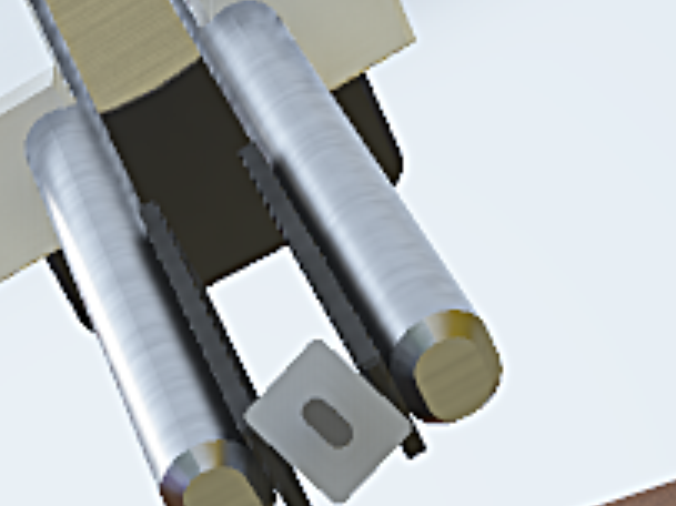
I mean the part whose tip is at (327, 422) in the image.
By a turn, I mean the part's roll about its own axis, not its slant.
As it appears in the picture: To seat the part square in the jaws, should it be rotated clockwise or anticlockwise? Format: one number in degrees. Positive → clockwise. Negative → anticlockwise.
18

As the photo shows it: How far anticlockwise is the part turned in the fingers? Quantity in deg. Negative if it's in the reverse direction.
18

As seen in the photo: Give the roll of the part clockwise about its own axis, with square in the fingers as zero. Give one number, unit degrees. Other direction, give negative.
-18

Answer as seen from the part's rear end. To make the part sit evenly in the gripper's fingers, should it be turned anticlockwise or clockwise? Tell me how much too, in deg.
Anticlockwise, 18°
